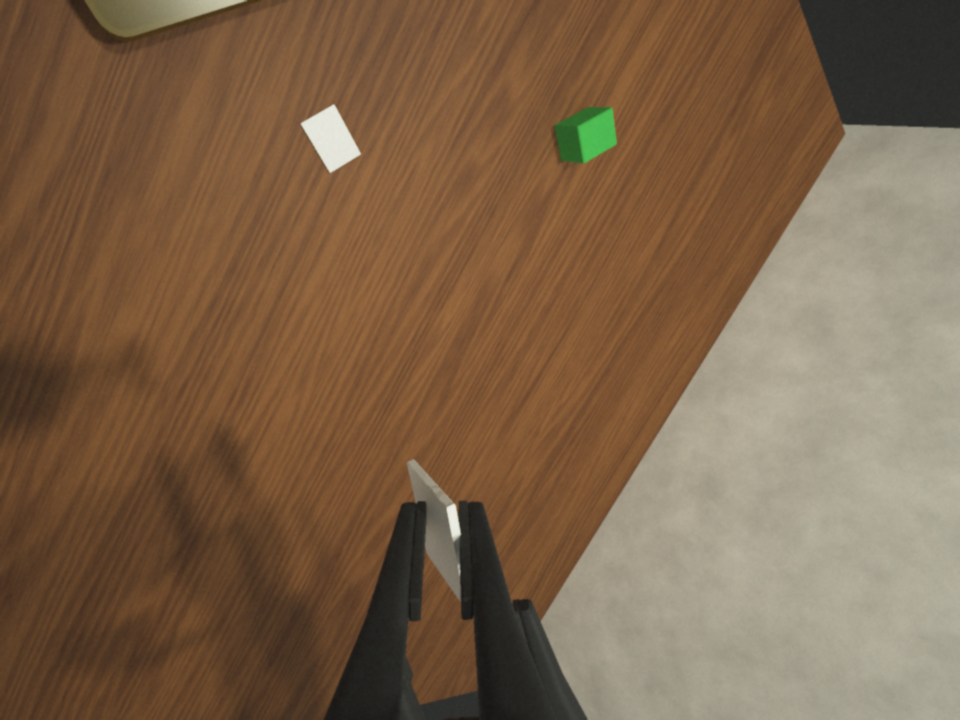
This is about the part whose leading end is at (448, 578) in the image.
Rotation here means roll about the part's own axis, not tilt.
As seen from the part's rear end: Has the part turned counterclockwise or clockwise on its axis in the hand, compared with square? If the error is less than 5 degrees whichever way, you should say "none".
counterclockwise
